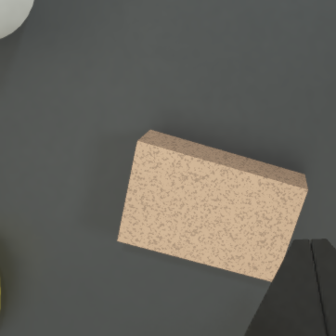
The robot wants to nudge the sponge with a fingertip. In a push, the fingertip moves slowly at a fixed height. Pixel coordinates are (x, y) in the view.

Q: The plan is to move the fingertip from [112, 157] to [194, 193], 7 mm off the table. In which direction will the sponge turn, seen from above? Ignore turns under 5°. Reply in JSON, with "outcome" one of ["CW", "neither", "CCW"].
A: {"outcome": "neither"}
